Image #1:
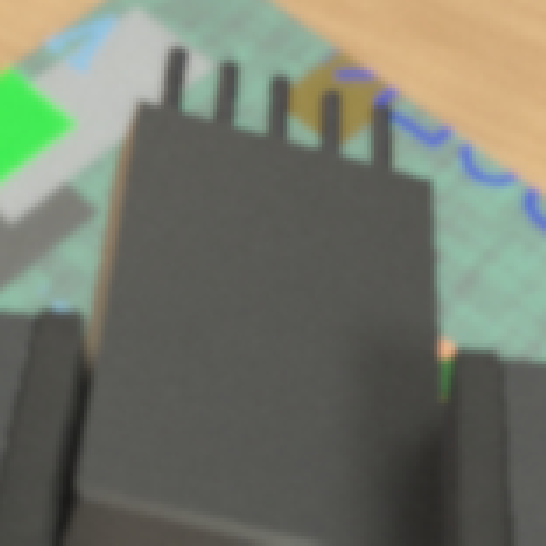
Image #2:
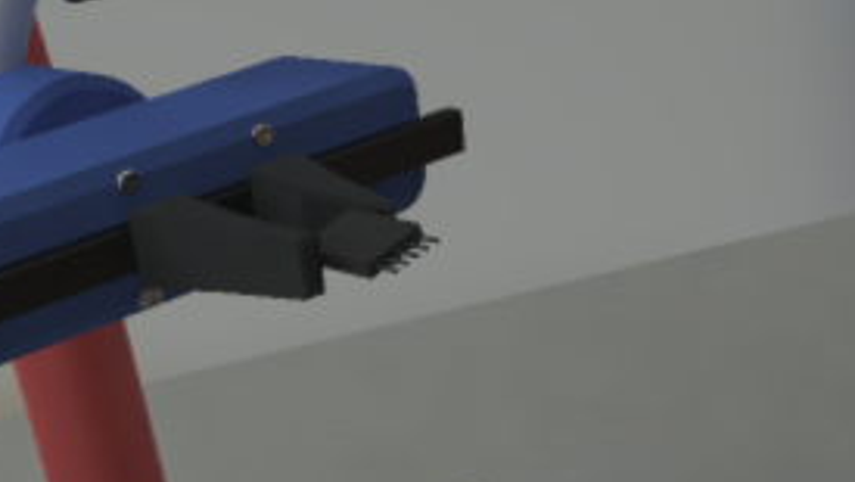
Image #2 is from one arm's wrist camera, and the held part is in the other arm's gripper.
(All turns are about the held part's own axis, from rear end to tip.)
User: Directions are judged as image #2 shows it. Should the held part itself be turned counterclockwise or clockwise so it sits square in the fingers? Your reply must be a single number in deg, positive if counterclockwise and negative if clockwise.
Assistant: -14.2
